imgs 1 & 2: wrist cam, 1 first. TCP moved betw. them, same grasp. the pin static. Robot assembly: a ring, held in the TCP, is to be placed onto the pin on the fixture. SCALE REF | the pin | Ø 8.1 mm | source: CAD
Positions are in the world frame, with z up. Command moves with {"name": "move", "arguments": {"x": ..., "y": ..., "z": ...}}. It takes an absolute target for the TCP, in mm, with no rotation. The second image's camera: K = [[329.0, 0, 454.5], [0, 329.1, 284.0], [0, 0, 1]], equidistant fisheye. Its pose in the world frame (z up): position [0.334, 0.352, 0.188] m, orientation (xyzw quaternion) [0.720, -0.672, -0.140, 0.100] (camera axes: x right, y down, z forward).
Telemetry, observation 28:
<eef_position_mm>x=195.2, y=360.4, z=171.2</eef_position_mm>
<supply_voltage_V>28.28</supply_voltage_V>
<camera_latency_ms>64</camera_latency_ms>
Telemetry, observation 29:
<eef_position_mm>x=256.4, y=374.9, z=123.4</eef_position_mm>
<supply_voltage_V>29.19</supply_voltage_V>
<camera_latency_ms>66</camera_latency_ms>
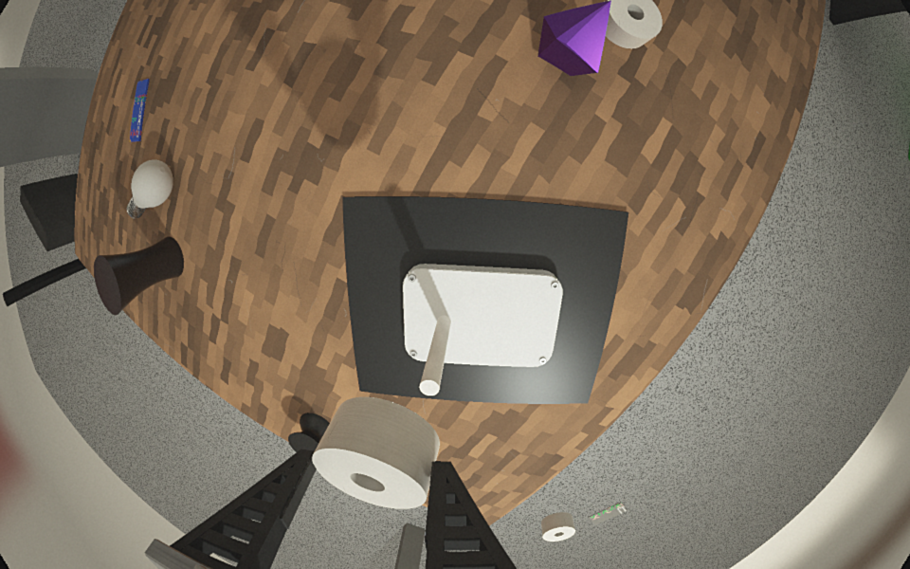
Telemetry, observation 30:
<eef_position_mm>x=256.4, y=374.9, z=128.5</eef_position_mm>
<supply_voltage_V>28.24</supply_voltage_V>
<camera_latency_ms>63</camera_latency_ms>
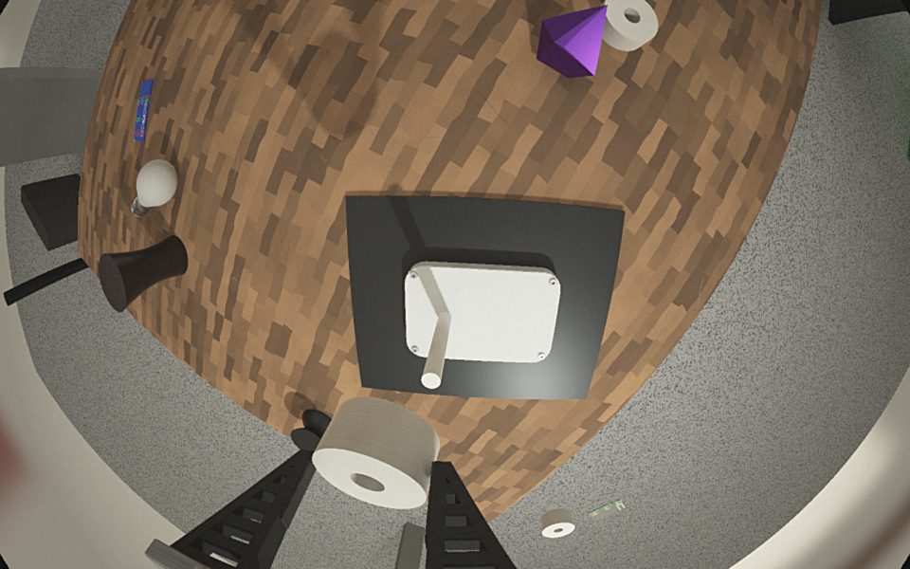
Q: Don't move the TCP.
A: {"name": "move", "arguments": {"x": 256.4, "y": 374.9, "z": 128.5}}
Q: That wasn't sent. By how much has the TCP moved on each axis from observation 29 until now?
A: x=0.0, y=0.0, z=5.1
